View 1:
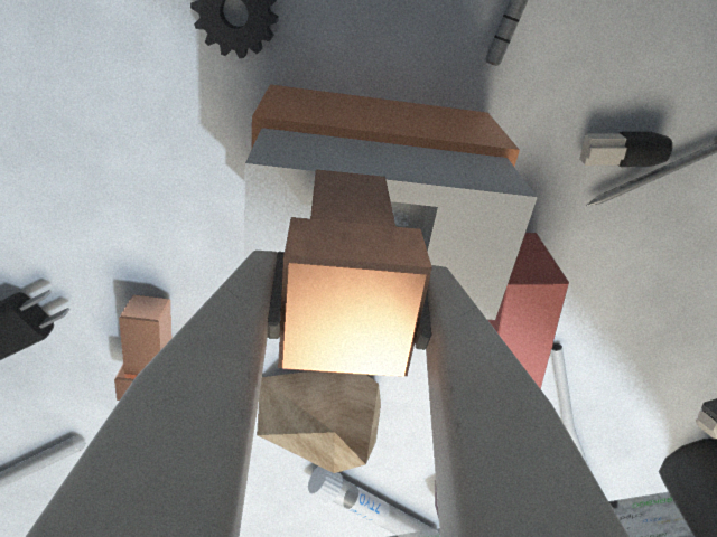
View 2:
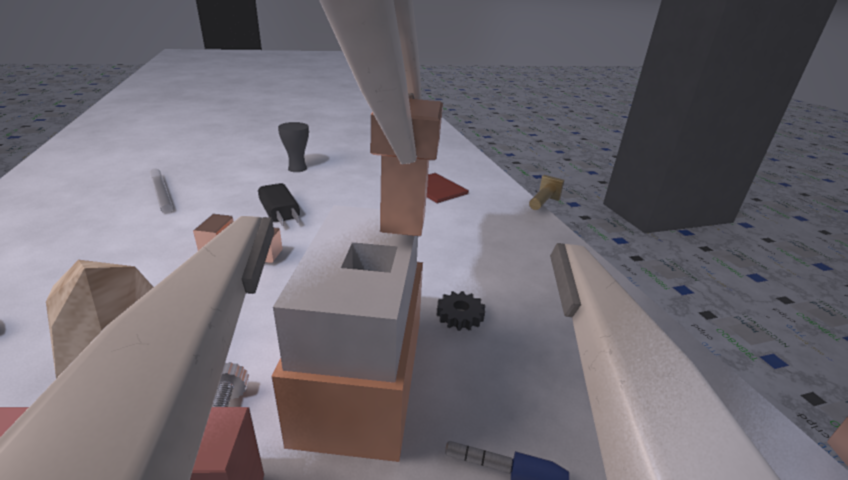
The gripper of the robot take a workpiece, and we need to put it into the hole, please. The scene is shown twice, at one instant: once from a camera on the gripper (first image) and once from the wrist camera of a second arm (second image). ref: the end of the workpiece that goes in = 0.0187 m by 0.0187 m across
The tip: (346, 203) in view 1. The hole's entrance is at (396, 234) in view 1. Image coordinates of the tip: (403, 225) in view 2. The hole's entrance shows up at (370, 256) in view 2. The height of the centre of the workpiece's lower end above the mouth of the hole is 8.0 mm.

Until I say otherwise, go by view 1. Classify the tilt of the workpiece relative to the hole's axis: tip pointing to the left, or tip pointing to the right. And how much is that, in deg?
1° left
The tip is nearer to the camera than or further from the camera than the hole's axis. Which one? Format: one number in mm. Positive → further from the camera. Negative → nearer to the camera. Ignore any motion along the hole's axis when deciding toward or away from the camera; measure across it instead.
-16
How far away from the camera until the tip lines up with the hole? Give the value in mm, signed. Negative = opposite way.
16
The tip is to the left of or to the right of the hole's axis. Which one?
left
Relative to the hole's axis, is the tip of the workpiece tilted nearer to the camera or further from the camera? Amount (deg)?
1° further
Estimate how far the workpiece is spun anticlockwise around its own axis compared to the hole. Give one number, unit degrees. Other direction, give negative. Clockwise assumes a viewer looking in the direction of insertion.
1
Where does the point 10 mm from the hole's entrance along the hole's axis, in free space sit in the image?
(399, 250)
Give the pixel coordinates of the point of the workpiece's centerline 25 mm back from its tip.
(348, 247)
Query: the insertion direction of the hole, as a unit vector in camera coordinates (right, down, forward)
[-0.02, -0.53, 0.85]
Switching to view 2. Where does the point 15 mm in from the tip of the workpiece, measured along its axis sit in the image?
(404, 195)
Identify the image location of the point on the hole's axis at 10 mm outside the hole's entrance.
(370, 237)
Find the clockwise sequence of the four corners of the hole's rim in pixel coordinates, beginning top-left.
(351, 242), (397, 246), (390, 272), (340, 268)
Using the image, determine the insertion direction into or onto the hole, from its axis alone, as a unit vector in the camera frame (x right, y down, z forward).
[-0.05, 0.86, 0.51]
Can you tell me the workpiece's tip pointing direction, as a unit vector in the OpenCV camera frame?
[-0.07, 0.85, 0.52]
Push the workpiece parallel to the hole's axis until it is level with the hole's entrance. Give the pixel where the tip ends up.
(402, 240)
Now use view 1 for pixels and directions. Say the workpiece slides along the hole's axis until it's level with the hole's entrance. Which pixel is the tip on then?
(346, 192)
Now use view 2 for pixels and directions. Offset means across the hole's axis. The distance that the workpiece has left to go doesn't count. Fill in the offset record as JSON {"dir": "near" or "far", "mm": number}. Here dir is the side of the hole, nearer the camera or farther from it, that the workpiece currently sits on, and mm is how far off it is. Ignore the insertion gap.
{"dir": "far", "mm": 15}
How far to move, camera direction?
15 mm toward the camera.
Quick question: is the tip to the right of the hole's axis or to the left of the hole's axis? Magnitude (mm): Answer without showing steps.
15 mm right
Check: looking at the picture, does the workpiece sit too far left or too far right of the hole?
Too far right
